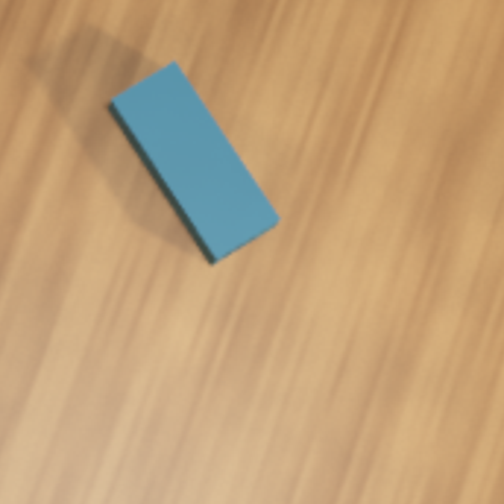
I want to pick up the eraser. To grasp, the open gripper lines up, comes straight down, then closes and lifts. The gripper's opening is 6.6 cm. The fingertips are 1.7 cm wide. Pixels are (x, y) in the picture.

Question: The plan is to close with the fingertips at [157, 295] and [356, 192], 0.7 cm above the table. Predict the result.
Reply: It's held firmly, and lifts cleanly.
